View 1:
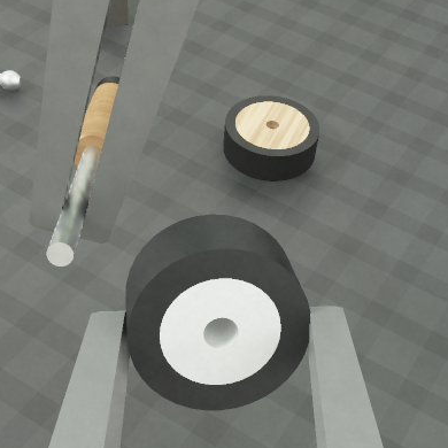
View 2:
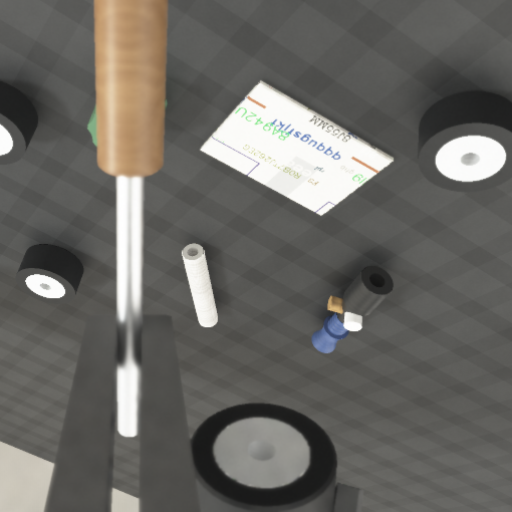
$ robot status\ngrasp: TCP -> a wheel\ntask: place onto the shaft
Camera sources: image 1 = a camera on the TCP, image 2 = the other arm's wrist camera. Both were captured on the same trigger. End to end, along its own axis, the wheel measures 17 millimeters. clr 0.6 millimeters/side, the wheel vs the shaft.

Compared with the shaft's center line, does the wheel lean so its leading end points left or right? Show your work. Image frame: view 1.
Leading end at (210, 290)
10 mm back along its center line: (216, 315)
If it were straight, that would be at (212, 315)
The difference has a component of 4.2 px right
At about 5.24 px/mm, that's 4.2 / 5.24 = 0.8 mm
Its rear end leans asin(0.8 / 10) = 5° that way, so its leading end points left
=> Left
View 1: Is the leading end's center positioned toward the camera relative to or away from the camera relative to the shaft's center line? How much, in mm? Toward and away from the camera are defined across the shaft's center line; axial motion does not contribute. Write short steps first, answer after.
View 1: leading end at (210, 290), shaft at (60, 254)
View 2: leading end at (261, 450), shaft at (129, 428)
Let g be the gap along the axis, d the offset away from view 1's camera, and s the offset to the right in view 1
s ≈ 30.5 mm
In view 1 it looks -1.9 mm out along the axis: 0.44 g + 0.88 d - 0.19 s = -1.9
In view 2 it looks 5.0 mm out along the axis: 0.72 g - 0.69 d + 0.11 s = 5.0
Solving: g = 4.4 mm, d = 2.2 mm
=> 2.2 mm away
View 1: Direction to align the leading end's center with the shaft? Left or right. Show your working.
Leading end at (210, 290), shaft at (60, 254)
Gap along the axis ≈ 4.3 mm
Pushed straight on, it lands at (209, 281)
Its miss has a component of 151.9 px right
Scale that way ≈ 4.98 px/mm
Offset = 151.9 / 4.98 = 30.5 mm
=> Left
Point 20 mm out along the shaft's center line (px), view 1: (44, 301)
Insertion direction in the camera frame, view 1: [-0.08, -0.40, 0.91]
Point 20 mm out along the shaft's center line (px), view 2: (129, 489)
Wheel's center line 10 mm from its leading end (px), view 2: (261, 481)
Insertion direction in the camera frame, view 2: [0.02, -0.87, -0.49]
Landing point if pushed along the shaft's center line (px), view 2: (263, 436)
